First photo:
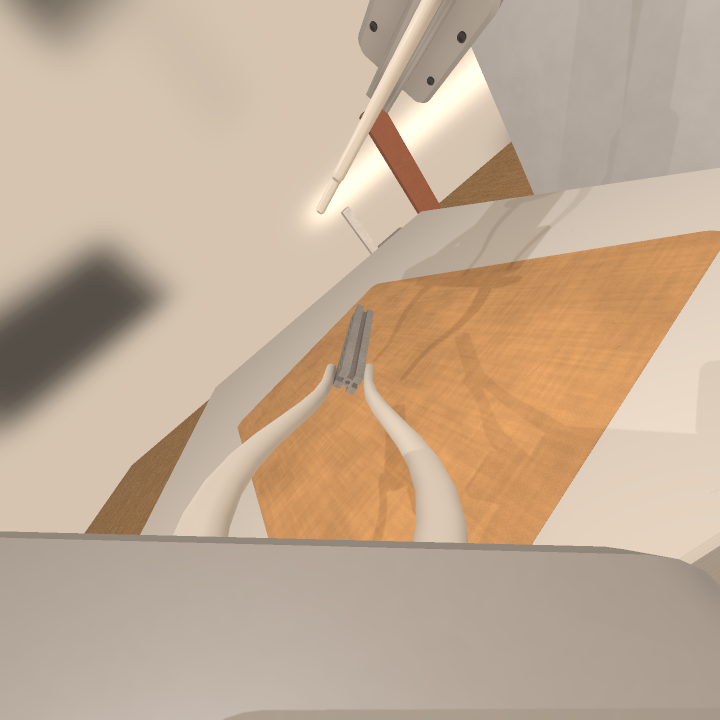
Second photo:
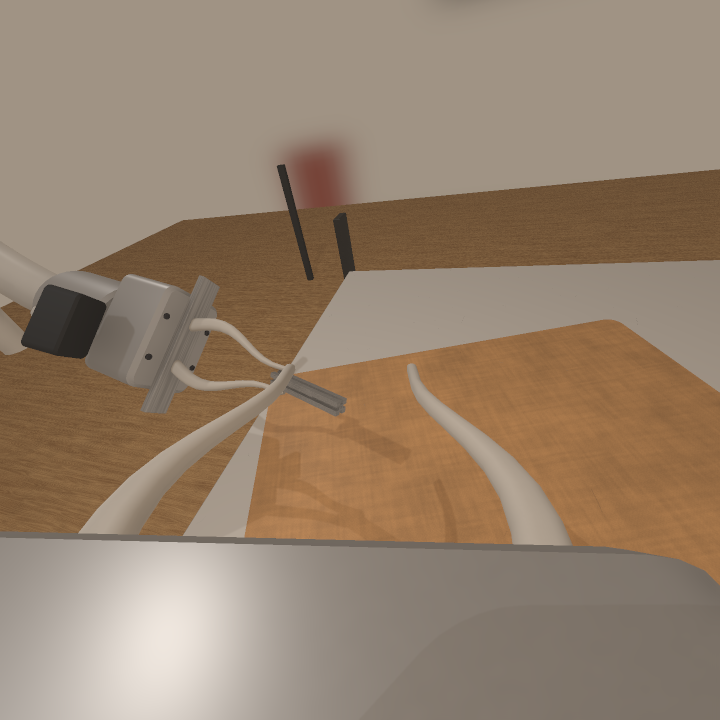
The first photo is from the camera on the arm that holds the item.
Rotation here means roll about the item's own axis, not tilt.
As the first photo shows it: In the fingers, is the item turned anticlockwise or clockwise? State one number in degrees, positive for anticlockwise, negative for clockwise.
-27.3
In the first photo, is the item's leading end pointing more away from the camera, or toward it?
Away
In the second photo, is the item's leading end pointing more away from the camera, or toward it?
Toward
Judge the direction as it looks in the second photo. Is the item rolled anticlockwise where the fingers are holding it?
Yes
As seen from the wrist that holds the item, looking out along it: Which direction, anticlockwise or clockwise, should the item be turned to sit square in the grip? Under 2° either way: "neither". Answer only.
Anticlockwise
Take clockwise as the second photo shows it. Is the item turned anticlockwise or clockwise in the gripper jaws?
Anticlockwise
